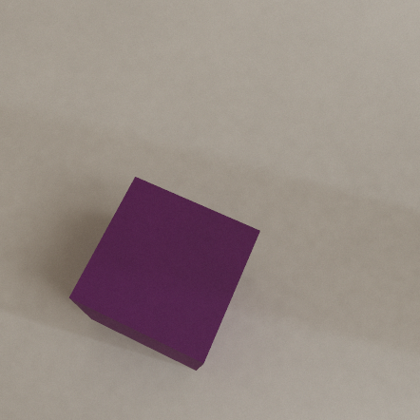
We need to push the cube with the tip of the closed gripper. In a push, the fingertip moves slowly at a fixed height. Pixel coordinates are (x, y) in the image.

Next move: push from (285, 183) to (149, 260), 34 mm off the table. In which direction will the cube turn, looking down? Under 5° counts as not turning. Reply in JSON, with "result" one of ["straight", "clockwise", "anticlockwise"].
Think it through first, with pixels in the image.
In the image, it goes mostly left.
The center of mass is at (167, 279). Projected to the push's height, it's at (167, 274).
The push's line passes above the center of mass.
Pushing left, above the center of mass, turns it counterclockwise.
Answer: {"result": "anticlockwise"}
